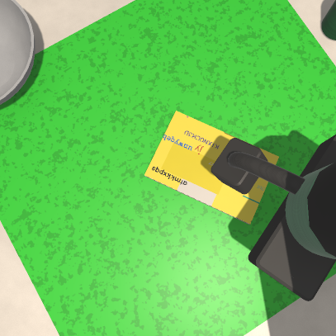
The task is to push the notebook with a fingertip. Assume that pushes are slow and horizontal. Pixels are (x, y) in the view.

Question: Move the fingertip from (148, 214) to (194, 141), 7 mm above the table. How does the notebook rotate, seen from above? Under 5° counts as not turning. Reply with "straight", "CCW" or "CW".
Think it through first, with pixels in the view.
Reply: In the view, it goes mostly up.
The center of mass is at (211, 166).
The push's line passes left of the center of mass.
Pushing up, left of the center of mass, turns it clockwise.
Answer: CW
